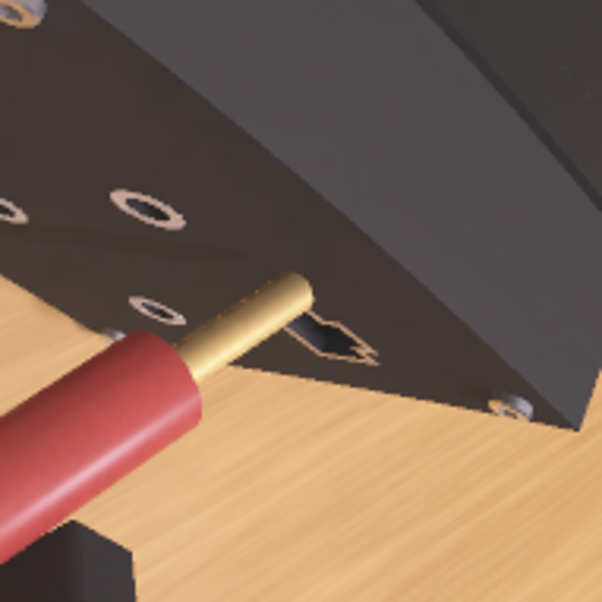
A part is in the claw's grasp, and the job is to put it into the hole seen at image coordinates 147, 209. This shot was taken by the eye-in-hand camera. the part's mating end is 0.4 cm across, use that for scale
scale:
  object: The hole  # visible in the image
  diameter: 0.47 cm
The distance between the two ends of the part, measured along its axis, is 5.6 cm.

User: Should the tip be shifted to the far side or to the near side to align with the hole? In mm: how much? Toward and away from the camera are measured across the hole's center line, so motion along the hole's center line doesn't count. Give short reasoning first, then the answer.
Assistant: Tip at (300, 287), hole at (147, 209)
Gap along the axis ≈ 2.6 mm
Pushed straight in, it lands at (310, 262)
Its miss has a component of 15.1 px to the near side
Scale that way ≈ 3.2 px/mm
Offset = 15.1 / 3.2 = 4.7 mm
=> far side, 4.7 mm
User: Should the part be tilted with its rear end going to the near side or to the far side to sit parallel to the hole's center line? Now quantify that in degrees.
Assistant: far side, 24°
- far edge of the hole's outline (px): (146, 216)
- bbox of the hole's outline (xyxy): [124, 197, 170, 221]
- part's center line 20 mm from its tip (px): (144, 392)
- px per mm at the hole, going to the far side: 3.1
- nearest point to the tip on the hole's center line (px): (137, 233)
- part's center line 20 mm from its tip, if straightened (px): (219, 486)
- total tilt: 36°
